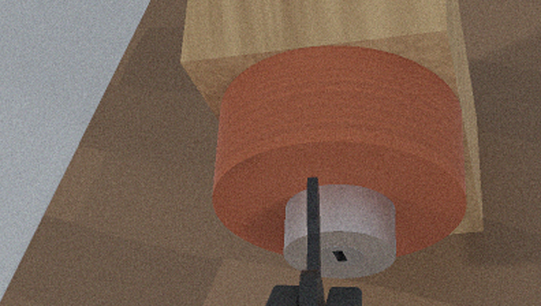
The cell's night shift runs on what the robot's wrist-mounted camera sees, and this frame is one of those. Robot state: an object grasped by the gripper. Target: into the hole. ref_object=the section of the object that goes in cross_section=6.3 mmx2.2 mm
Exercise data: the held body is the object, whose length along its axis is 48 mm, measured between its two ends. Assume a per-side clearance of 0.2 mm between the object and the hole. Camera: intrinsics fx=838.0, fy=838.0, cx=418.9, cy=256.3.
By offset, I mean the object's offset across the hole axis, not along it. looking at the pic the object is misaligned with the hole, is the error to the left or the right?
to the left
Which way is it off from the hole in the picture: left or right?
Left
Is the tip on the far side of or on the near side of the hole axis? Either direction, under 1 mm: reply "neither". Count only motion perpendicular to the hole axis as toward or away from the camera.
Near side
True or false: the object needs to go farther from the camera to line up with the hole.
True
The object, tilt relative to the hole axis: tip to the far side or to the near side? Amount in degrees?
9 deg to the far side
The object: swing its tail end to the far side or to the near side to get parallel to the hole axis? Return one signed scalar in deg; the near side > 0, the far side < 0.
-9
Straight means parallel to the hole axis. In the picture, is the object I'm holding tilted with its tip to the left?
Yes
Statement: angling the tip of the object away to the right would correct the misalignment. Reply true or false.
true
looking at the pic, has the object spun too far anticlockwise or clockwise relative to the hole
clockwise
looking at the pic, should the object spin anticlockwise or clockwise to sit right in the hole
anticlockwise
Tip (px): [313, 179]
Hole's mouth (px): [340, 256]
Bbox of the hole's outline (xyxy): [332, 250, 347, 261]
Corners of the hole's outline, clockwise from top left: [332, 251], [341, 250], [347, 260], [338, 261]
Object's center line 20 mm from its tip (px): [313, 257]
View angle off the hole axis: 65 deg
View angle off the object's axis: 51 deg
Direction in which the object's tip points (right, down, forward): [-0.08, -0.83, 0.56]
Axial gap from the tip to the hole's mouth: 2 mm
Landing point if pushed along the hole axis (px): [313, 170]
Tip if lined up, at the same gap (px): [339, 264]
